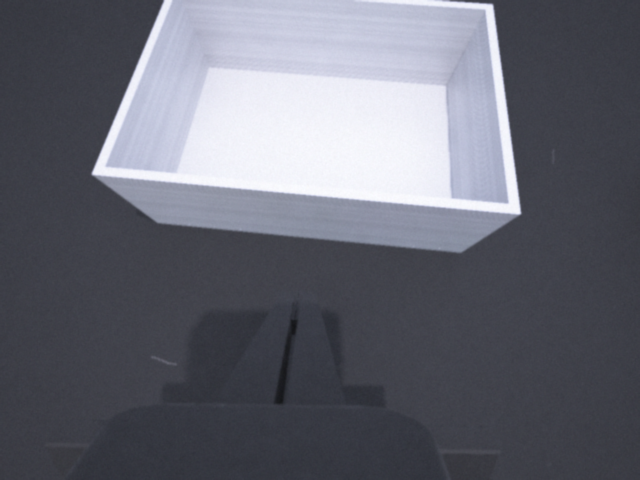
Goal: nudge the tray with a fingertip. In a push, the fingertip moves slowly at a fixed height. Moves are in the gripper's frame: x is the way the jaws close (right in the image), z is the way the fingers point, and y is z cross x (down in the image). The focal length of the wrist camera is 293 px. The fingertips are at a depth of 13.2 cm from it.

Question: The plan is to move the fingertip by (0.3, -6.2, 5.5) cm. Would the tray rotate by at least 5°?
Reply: No
